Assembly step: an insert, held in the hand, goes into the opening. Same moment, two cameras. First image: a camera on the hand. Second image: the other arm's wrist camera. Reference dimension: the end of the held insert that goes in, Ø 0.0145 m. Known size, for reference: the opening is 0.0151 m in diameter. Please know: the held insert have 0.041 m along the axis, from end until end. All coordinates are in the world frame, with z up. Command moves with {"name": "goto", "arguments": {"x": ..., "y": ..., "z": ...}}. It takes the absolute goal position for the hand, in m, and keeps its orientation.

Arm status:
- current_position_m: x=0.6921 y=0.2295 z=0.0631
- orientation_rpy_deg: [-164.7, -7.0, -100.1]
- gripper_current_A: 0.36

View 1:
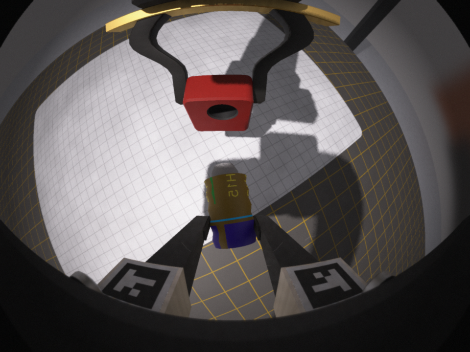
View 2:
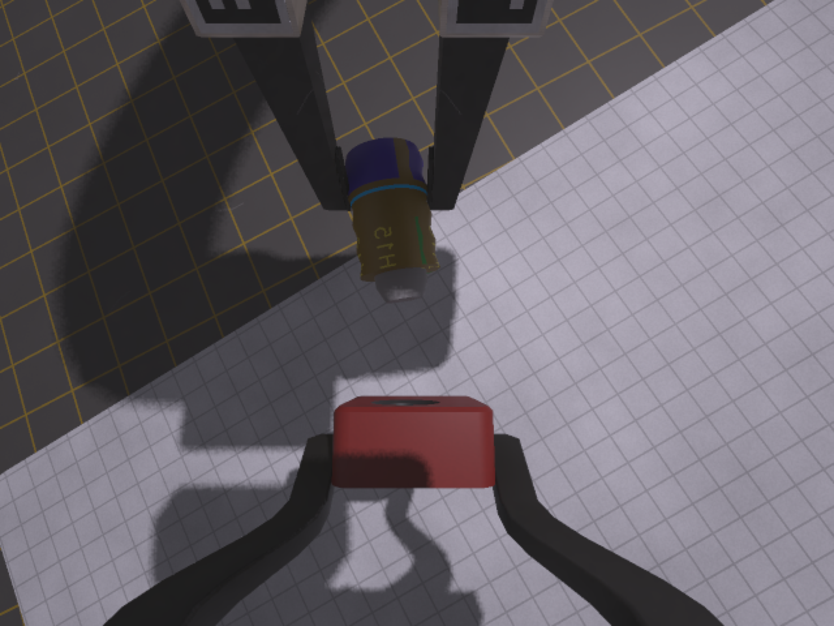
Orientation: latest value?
[-164.7, -7.0, -100.1]
